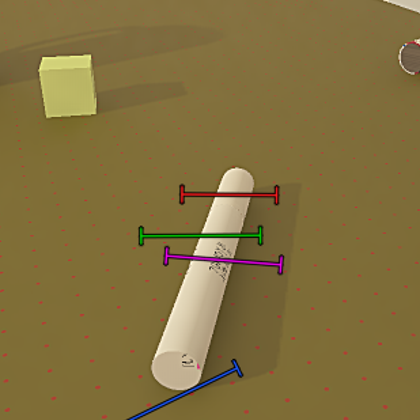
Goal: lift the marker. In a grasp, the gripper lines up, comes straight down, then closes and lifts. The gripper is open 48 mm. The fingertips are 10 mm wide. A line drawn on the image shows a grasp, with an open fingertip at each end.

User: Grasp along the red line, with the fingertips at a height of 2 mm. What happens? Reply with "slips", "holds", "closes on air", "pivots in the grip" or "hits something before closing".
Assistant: holds
